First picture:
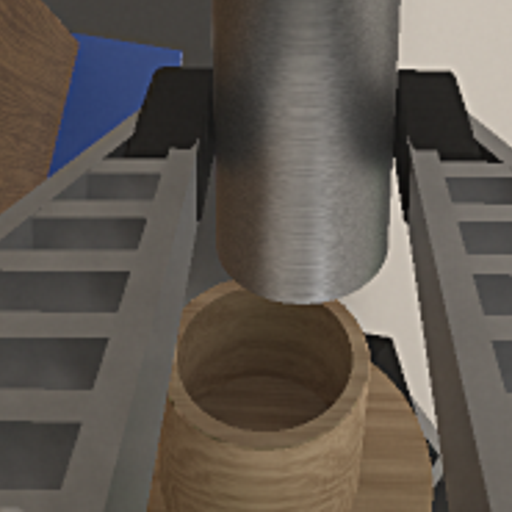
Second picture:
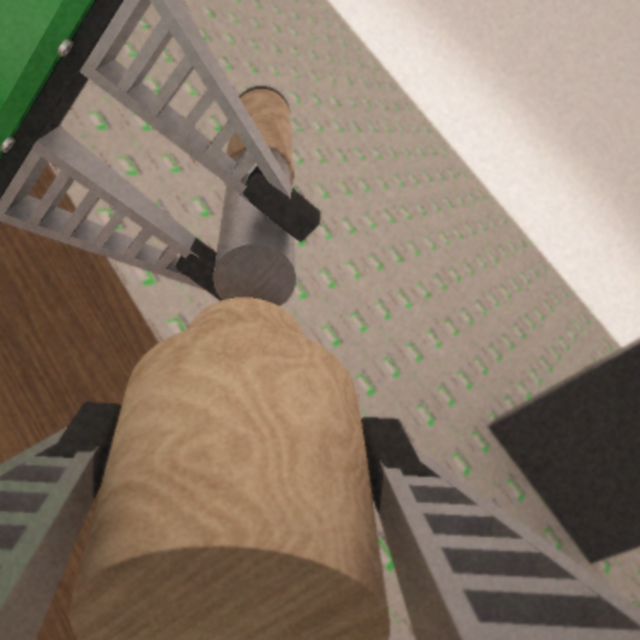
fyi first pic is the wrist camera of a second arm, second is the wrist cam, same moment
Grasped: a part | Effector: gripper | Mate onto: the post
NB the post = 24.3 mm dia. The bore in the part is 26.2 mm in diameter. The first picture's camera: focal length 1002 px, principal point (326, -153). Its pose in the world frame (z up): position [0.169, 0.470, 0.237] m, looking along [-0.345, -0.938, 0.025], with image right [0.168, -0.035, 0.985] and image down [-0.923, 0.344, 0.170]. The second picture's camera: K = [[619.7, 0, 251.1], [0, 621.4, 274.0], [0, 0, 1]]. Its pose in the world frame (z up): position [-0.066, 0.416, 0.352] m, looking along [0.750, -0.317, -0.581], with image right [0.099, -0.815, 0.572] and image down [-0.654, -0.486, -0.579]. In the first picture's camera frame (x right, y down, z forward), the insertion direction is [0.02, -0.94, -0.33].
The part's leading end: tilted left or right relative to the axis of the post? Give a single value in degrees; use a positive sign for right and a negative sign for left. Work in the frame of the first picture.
2.2
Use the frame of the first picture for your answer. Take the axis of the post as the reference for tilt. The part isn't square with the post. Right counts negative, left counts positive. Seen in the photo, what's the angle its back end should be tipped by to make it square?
-2.2°
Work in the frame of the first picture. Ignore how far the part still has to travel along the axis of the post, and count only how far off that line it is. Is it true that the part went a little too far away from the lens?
Yes
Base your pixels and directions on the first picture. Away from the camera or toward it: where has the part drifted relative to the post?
Away from it
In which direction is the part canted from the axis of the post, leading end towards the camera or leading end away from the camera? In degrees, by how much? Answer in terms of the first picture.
towards, 1.6 degrees
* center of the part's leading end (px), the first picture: (265, 353)
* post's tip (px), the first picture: (302, 238)
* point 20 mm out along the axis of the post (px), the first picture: (300, 349)
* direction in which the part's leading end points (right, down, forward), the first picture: [0.06, -0.93, -0.35]
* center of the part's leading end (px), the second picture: (245, 343)
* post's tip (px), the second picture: (254, 280)
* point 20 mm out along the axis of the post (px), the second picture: (253, 322)
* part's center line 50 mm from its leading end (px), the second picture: (235, 512)
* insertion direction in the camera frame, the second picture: [0.03, -0.55, 0.83]
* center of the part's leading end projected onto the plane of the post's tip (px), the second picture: (247, 294)
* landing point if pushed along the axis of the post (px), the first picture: (265, 230)
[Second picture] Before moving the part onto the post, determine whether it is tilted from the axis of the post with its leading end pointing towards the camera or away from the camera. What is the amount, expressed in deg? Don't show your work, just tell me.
towards, 2.7 degrees
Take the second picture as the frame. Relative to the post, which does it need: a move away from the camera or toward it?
toward
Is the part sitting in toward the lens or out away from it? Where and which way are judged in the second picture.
out
